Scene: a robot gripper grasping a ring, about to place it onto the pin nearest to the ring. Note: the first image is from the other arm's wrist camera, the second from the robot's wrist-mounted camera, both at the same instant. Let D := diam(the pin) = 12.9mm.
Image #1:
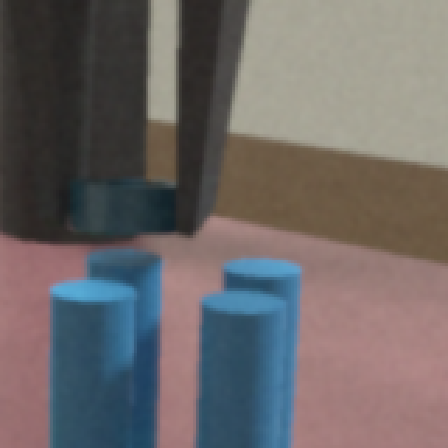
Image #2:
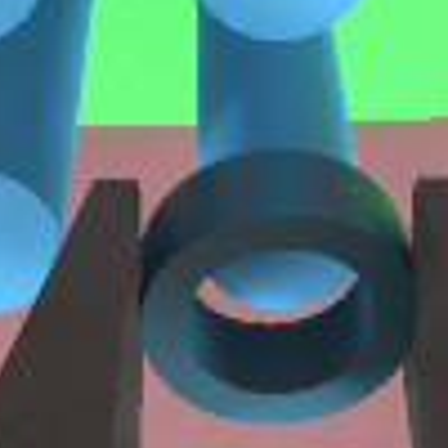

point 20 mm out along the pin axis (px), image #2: [295, 397]
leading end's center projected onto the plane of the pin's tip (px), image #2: [270, 218]
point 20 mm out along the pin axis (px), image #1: [127, 137]
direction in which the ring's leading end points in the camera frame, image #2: [-0.03, -0.42, 0.91]
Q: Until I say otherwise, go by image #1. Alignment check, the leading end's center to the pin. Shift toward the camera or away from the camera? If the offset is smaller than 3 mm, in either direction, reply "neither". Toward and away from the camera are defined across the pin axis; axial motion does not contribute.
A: neither
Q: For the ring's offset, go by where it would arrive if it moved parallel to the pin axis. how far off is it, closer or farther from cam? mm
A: closer, 2.0 mm
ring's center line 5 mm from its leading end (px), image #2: [278, 299]
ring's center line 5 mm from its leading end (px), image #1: [128, 199]
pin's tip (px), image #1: [124, 257]
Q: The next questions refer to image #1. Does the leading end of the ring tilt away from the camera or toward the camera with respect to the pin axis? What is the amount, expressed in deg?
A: 7 degrees toward
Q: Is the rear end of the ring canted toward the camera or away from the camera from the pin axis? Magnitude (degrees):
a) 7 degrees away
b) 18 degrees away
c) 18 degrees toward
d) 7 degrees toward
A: a
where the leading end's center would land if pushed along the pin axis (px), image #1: [127, 260]
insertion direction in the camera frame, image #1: [-0.04, 0.96, 0.27]
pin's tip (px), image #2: [282, 239]
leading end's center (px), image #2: [273, 254]
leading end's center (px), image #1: [128, 230]
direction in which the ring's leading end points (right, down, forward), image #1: [-0.03, 0.99, 0.15]
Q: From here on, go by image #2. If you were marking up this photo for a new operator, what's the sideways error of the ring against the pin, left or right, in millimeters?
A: Left, 0.8 mm
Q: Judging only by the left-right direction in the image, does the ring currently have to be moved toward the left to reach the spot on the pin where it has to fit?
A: No
